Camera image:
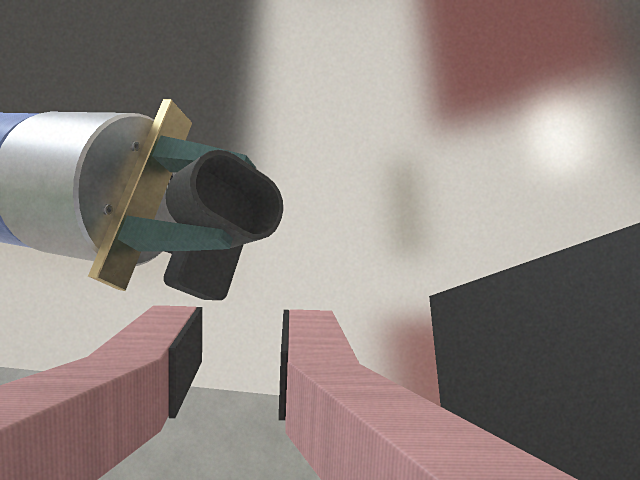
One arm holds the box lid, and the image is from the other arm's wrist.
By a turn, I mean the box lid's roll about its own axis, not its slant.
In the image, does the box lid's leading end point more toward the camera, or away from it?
Toward
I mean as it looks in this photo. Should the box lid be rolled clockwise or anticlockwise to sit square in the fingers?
Anticlockwise
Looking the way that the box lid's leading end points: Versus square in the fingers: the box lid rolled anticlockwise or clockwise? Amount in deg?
5 degrees anticlockwise
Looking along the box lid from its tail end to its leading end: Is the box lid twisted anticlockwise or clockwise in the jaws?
Anticlockwise
